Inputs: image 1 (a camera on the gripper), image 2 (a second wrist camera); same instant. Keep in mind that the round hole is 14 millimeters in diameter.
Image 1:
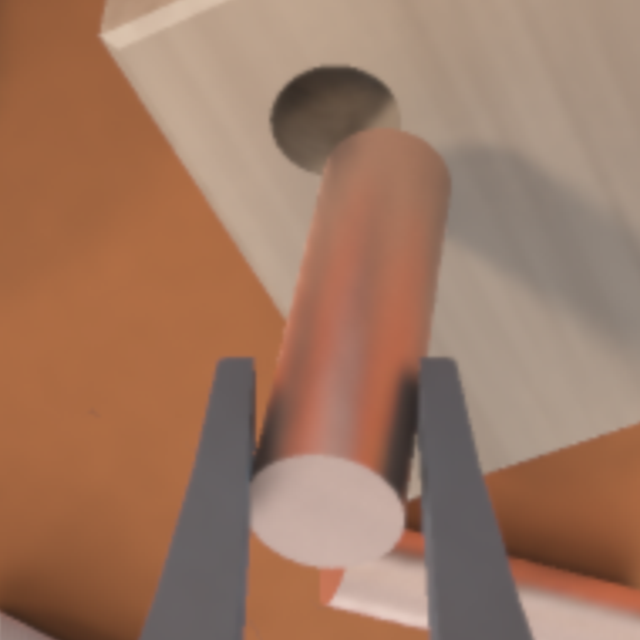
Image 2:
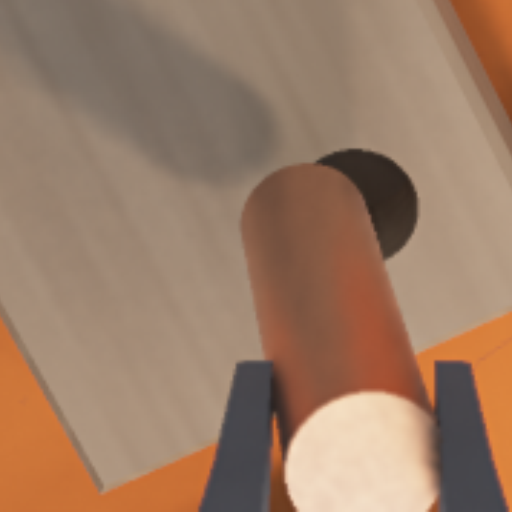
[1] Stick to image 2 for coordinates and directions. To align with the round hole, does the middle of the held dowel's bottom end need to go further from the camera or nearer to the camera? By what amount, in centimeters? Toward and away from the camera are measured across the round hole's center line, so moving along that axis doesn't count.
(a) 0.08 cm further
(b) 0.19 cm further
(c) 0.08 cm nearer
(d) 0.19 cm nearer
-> b
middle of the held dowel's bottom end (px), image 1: (387, 183)
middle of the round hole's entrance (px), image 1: (335, 122)
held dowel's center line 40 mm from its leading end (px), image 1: (336, 446)
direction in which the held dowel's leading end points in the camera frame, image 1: [0.13, -0.68, 0.72]
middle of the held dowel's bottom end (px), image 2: (304, 223)
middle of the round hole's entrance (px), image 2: (355, 208)
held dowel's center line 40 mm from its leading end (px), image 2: (353, 416)
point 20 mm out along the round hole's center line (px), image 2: (355, 291)
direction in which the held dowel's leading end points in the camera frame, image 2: [-0.13, -0.20, 0.97]
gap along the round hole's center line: 0.83 cm
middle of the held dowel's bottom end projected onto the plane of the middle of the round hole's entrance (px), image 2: (305, 191)
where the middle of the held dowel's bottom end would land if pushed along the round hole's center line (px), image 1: (385, 138)
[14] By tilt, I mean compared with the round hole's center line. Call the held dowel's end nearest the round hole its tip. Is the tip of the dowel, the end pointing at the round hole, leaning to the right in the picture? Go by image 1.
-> Yes
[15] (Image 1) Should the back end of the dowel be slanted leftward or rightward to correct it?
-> It should be slanted rightward.
